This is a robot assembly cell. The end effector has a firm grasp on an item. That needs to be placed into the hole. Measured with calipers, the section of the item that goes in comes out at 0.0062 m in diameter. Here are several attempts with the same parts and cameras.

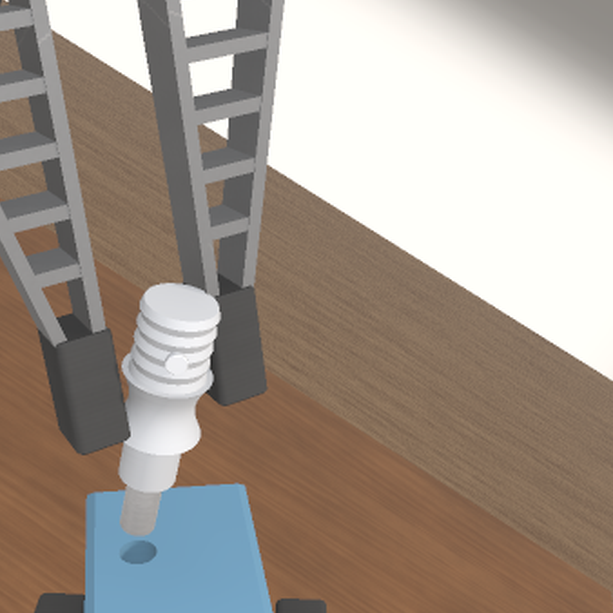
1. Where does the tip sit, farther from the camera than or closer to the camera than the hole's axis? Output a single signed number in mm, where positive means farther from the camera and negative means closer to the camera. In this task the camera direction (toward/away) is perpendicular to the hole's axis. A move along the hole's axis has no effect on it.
0.0
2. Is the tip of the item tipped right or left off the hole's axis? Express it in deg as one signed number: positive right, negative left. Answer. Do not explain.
-10
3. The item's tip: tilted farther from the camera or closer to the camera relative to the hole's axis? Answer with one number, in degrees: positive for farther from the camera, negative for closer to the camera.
5
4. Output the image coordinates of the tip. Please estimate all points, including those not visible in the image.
(137, 524)
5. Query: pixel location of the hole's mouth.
(138, 552)
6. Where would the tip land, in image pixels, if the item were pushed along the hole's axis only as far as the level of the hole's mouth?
(138, 551)
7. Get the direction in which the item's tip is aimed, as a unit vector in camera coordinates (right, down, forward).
[-0.20, 0.86, 0.47]

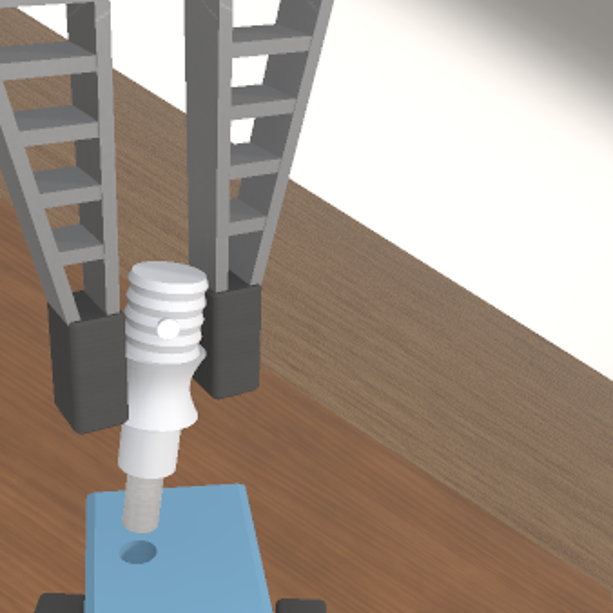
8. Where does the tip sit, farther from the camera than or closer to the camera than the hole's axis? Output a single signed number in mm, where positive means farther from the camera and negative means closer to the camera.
-3.4
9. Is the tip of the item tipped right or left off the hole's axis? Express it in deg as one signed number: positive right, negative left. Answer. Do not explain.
-8
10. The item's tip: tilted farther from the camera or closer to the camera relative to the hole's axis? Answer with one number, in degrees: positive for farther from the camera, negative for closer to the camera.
-6
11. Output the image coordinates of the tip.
(139, 524)
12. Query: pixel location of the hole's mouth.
(138, 552)
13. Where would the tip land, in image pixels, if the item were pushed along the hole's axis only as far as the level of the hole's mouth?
(141, 563)
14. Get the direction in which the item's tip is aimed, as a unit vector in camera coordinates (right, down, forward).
[-0.13, 0.94, 0.31]

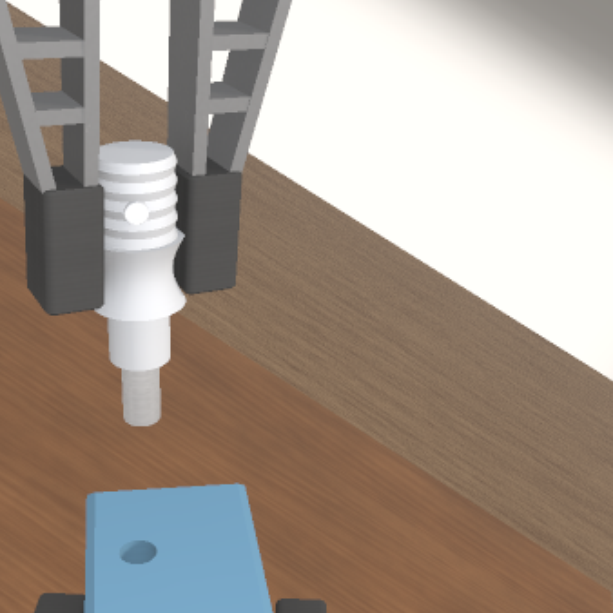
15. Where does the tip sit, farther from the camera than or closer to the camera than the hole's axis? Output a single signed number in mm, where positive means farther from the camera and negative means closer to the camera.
-0.8
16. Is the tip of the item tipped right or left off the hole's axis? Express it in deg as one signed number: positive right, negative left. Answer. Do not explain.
0
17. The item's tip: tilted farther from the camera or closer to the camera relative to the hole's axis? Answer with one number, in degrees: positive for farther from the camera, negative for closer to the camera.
0
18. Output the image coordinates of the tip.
(142, 417)
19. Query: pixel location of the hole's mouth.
(138, 552)
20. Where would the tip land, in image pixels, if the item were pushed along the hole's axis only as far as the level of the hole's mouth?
(146, 554)
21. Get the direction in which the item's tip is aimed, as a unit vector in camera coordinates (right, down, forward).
[-0.01, 0.91, 0.42]

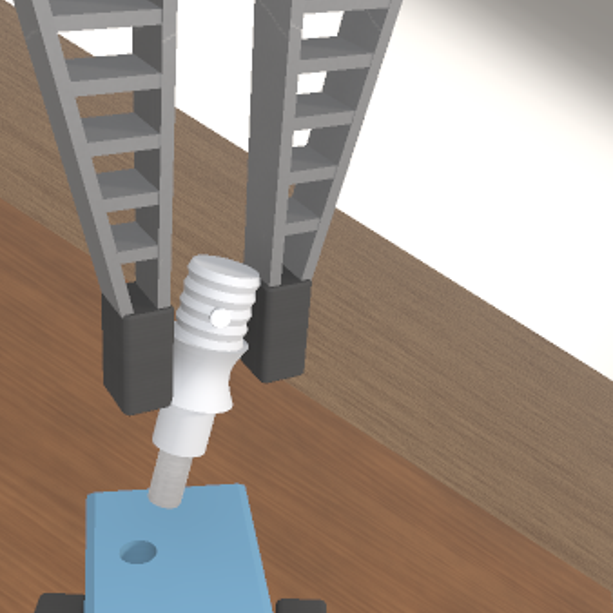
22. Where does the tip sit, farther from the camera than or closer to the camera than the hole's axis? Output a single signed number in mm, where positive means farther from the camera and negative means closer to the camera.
7.5
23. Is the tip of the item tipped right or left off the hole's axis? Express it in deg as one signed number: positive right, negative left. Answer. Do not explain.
-15
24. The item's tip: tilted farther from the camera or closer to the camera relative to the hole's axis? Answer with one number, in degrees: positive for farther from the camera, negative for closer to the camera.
-7
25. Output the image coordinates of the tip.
(163, 500)
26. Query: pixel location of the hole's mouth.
(138, 552)
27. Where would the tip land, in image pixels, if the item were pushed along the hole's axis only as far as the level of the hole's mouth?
(164, 525)
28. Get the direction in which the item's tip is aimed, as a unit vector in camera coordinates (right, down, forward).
[-0.25, 0.93, 0.27]

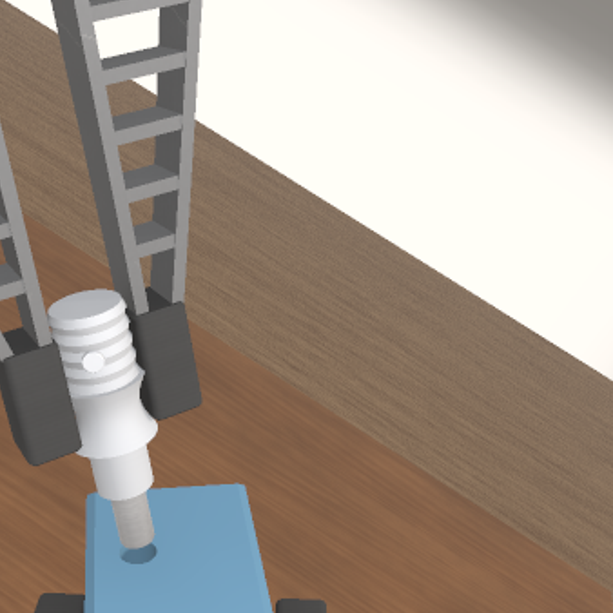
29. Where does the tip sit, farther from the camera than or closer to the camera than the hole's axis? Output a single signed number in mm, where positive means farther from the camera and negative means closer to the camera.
-0.1
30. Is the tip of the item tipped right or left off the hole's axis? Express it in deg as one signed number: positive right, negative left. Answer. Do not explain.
9
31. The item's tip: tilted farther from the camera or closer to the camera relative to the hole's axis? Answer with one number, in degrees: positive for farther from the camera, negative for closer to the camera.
-3
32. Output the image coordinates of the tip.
(137, 538)
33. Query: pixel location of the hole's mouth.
(138, 552)
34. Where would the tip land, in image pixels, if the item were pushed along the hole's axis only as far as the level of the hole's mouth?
(138, 552)
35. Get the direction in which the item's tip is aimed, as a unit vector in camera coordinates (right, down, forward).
[0.15, 0.91, 0.39]

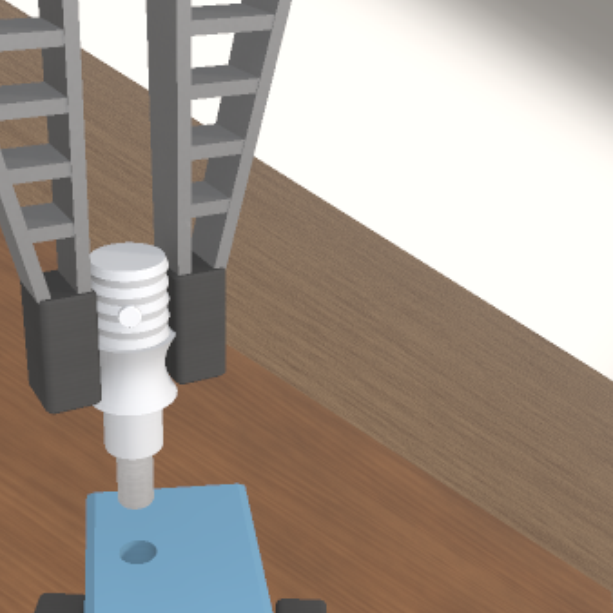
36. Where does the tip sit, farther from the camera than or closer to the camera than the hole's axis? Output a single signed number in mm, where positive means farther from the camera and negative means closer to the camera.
0.0
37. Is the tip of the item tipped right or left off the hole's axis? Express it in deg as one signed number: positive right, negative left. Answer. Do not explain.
0
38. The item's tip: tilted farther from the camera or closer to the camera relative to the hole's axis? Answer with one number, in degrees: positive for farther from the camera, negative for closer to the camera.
0
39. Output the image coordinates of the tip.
(136, 499)
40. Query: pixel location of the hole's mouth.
(138, 552)
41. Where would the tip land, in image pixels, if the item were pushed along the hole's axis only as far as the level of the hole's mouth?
(138, 552)
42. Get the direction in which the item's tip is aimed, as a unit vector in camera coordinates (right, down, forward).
[-0.01, 0.91, 0.42]

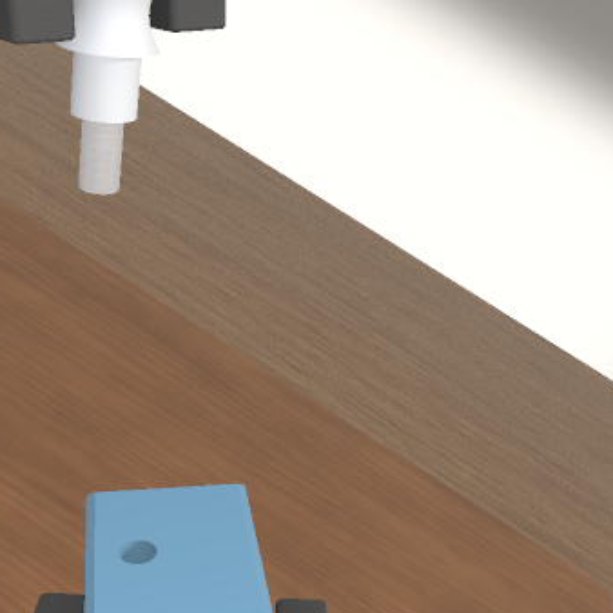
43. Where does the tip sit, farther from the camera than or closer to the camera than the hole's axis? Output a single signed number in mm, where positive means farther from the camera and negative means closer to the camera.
2.5
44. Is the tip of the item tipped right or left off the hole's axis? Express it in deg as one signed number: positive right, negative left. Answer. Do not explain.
-6
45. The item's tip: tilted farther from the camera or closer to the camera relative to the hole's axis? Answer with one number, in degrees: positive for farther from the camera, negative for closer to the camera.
-1
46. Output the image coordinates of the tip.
(98, 188)
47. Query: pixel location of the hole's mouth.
(138, 552)
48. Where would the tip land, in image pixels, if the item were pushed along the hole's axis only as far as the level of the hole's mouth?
(115, 545)
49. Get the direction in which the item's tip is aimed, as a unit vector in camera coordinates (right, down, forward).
[-0.12, 0.91, 0.39]

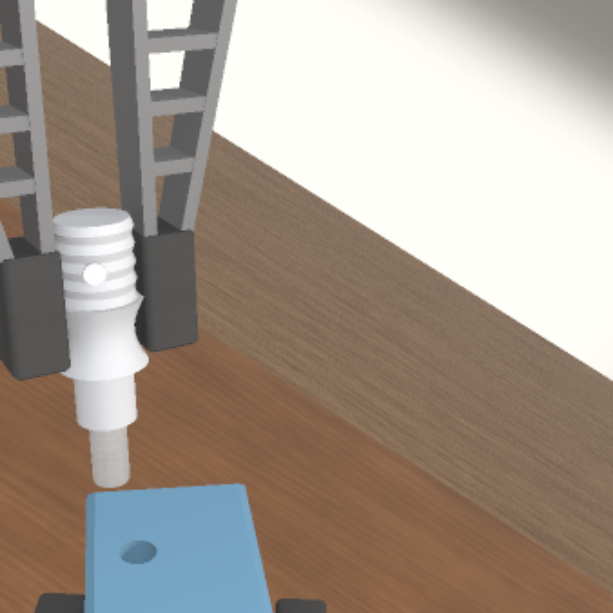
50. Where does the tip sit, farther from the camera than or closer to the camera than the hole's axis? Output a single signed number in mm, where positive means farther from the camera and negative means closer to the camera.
-2.2
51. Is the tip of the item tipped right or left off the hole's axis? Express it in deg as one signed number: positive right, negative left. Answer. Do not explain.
2
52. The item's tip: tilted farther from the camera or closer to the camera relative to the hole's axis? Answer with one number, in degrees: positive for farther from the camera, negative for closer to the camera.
-6
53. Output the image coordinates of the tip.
(111, 479)
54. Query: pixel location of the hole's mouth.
(138, 552)
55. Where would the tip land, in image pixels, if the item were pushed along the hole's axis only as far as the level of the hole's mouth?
(115, 561)
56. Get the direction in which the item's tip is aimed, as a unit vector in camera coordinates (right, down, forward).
[0.03, 0.94, 0.33]
